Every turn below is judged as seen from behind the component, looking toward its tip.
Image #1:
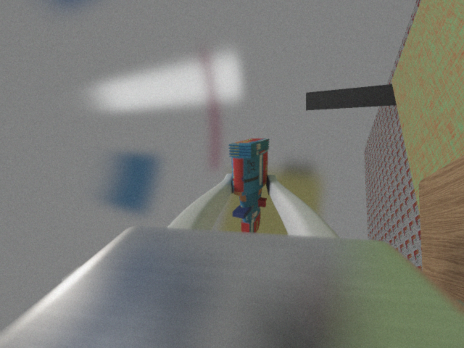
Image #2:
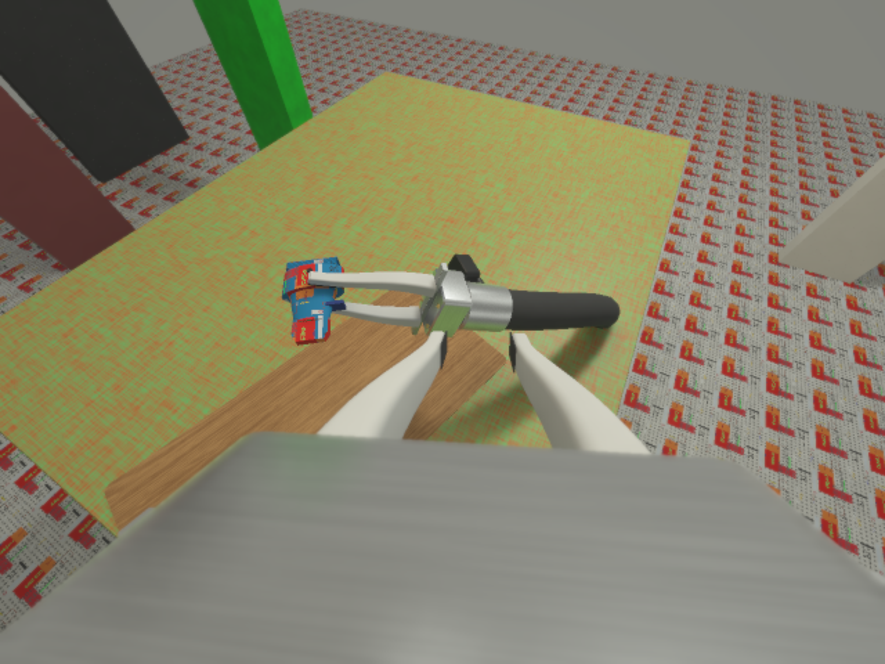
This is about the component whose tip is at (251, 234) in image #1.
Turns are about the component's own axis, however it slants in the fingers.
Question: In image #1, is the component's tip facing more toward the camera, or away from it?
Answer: Away
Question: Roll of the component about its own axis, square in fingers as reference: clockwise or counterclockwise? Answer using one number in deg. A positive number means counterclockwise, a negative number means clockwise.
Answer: -20.9
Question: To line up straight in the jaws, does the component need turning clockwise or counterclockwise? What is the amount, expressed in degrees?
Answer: 20.9 degrees counterclockwise
